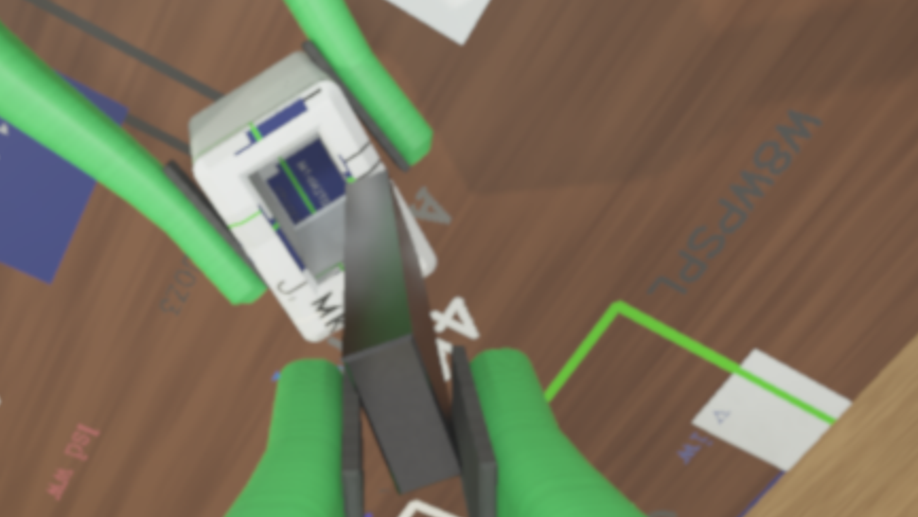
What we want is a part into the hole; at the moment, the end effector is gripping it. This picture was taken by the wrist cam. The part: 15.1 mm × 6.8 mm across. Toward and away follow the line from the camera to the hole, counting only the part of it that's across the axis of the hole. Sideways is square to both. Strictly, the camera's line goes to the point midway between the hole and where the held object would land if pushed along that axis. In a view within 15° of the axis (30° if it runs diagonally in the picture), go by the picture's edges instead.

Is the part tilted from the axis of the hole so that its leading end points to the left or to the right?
right
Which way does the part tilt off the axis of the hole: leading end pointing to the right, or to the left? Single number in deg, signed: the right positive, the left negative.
7
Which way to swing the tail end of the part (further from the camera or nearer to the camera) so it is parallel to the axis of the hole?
further
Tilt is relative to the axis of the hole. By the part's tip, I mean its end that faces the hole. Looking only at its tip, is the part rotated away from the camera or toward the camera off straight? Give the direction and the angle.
Away from the camera, 7°
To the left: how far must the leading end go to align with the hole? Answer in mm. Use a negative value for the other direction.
7.9
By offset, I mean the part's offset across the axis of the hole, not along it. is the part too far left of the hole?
no
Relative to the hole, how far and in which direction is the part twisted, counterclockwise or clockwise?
It's twisted 10° clockwise.
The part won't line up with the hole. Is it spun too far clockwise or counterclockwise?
It's spun 10° too far clockwise.
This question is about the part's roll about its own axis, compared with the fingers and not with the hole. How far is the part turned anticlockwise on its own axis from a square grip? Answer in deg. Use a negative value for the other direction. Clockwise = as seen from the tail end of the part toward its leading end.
18
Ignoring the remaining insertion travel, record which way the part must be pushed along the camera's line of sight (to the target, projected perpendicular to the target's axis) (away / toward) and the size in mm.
Toward, 5.4 mm
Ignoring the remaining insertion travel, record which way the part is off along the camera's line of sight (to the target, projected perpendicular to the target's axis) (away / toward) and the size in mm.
Away, 5.4 mm
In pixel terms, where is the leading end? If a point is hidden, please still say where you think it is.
(383, 221)
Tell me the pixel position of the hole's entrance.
(319, 213)
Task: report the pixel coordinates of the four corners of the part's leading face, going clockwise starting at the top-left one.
(345, 183), (386, 168), (419, 258), (379, 272)
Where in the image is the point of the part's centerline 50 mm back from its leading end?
(396, 333)
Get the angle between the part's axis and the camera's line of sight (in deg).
14 deg
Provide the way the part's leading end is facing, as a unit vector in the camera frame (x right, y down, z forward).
[-0.04, -0.42, 0.91]
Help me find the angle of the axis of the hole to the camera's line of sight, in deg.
18 deg
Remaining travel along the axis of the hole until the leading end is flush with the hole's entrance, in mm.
3.2 mm
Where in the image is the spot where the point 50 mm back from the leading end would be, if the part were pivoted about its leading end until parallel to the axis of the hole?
(468, 346)
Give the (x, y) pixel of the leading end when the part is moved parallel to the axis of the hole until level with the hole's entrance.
(379, 215)
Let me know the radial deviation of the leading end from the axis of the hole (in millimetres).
9.6 mm
